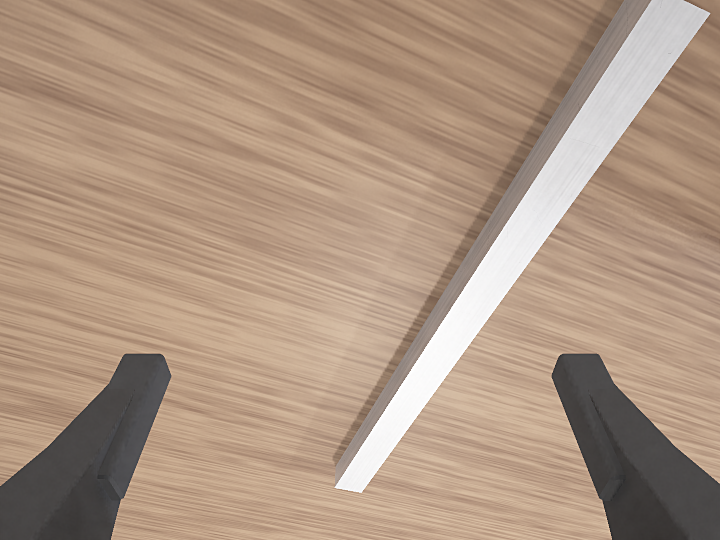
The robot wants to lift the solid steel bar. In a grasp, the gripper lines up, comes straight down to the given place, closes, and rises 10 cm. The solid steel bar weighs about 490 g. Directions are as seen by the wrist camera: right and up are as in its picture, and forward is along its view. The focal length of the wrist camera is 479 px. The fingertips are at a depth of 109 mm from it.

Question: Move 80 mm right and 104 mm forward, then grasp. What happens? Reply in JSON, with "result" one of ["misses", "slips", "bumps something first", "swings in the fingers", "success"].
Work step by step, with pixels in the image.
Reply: Open fingertips: [442, 318] and [640, 318]
Their height above the table: 3 mm
Way in: a finger hits the solid steel bar at [429, 340].
Answer: {"result": "bumps something first"}

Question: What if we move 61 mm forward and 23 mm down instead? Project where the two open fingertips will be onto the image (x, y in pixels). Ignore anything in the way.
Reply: [237, 395] and [484, 395]

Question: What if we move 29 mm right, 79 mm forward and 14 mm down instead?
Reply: [322, 360] and [546, 360]

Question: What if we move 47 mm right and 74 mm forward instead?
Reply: [368, 326] and [598, 326]
